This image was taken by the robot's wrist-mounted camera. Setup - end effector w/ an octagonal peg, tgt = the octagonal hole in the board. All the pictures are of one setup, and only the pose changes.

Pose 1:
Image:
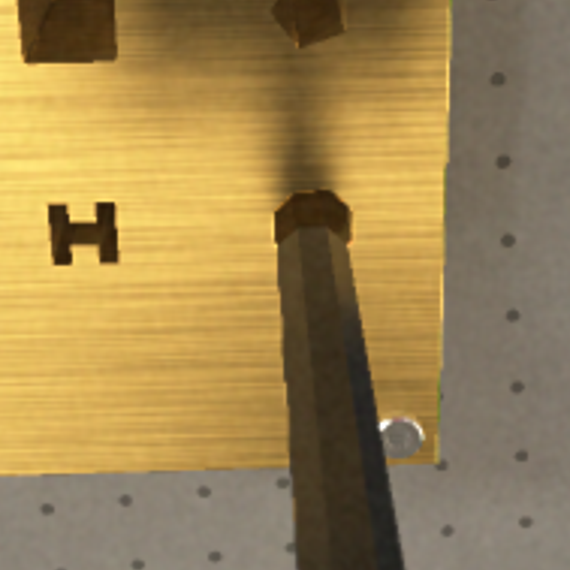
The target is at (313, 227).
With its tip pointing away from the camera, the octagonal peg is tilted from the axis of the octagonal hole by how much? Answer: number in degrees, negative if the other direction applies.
0

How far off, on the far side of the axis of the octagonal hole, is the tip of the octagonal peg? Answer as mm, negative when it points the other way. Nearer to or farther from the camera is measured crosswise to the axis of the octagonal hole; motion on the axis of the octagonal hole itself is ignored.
0.2
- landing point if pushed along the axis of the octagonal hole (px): (308, 229)

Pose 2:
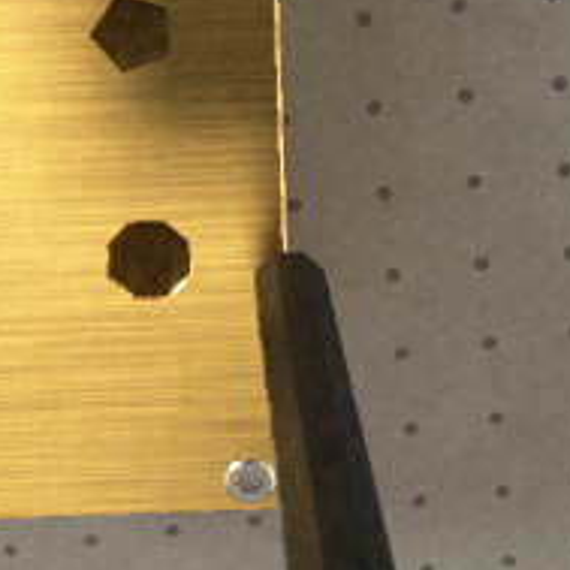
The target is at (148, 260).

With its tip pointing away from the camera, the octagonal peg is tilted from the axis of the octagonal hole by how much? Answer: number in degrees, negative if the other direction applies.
0

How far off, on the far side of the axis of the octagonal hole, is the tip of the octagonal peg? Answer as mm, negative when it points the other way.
1.9
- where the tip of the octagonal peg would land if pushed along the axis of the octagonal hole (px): (289, 281)

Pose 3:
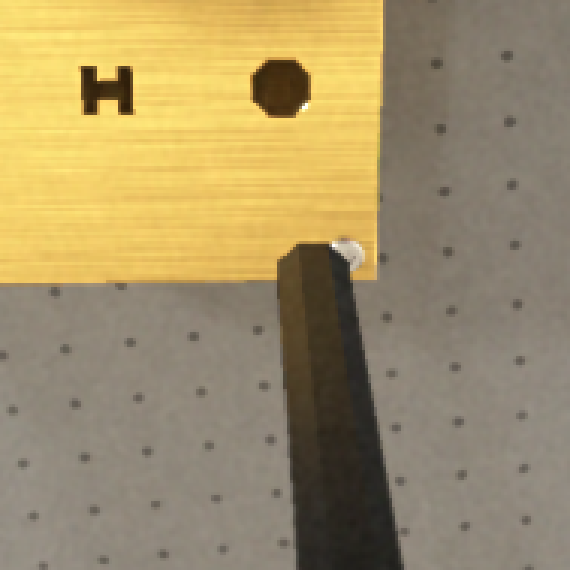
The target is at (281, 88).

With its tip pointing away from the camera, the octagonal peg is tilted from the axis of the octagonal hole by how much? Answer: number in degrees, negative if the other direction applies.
1

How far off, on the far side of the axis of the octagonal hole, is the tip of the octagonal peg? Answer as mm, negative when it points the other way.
1.3
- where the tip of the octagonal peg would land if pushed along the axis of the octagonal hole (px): (291, 95)
